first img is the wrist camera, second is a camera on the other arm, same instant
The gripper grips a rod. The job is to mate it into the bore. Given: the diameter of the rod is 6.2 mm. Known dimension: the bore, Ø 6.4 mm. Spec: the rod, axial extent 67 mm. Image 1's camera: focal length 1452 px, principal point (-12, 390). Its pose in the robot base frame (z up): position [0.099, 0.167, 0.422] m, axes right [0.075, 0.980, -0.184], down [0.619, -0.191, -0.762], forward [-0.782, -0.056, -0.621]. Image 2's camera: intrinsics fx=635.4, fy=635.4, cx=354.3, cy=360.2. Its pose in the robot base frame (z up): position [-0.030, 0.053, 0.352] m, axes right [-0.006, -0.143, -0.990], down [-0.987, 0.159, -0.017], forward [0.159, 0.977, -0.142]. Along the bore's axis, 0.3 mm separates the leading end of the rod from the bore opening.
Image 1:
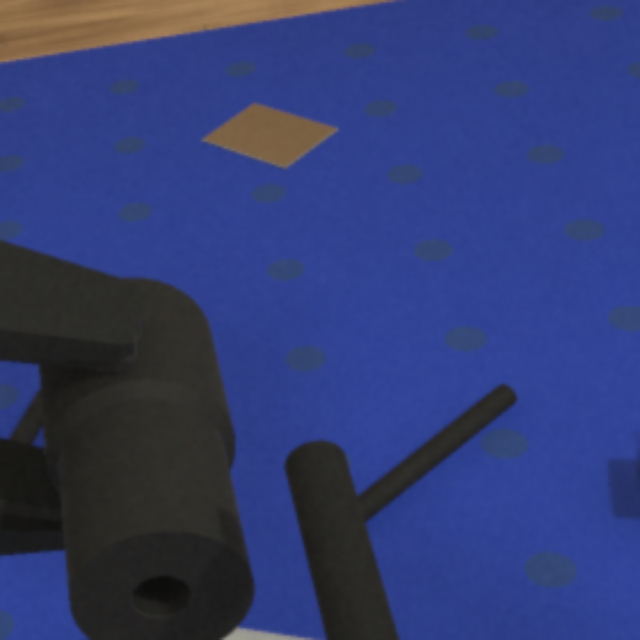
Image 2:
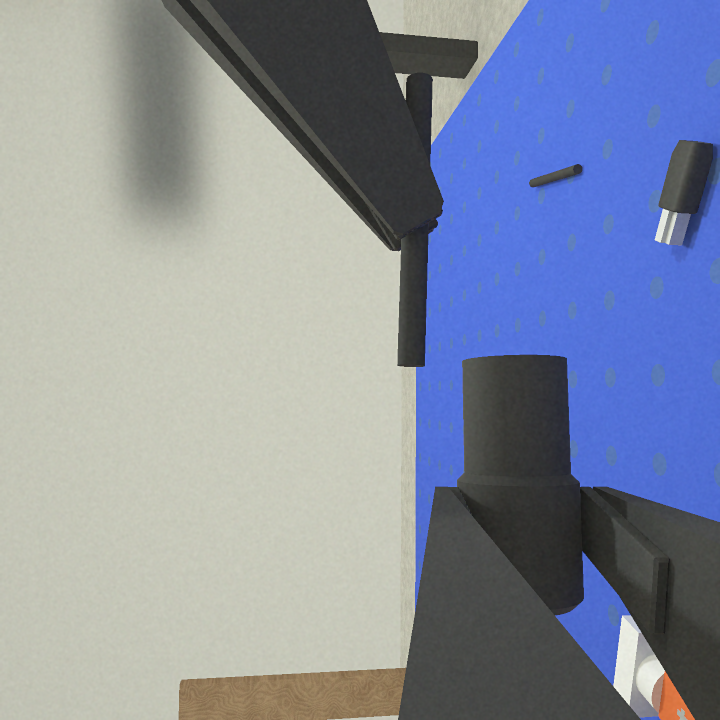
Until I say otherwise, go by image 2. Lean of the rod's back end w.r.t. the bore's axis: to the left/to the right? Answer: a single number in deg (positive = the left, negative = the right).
-2
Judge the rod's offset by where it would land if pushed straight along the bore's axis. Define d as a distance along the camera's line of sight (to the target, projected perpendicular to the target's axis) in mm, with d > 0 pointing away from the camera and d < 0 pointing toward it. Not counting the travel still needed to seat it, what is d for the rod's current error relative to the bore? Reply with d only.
11.5
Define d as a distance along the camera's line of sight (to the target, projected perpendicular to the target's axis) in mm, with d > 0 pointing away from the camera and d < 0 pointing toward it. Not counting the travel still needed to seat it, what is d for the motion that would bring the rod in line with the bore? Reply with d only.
-11.5
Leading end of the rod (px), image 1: (315, 462)
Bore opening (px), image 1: (161, 597)
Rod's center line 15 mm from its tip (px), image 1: (345, 574)
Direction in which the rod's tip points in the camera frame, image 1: [-0.02, -0.66, 0.75]
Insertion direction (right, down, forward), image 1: [-0.02, -0.63, 0.78]
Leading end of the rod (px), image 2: (411, 365)
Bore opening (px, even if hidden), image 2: (513, 360)
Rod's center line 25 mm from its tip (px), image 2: (414, 256)
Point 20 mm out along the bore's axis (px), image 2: (510, 262)
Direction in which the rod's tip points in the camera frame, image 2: [-0.04, 0.99, -0.10]
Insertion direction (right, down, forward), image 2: [0.00, 0.99, -0.10]
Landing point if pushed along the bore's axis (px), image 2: (411, 367)
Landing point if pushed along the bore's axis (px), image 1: (314, 460)
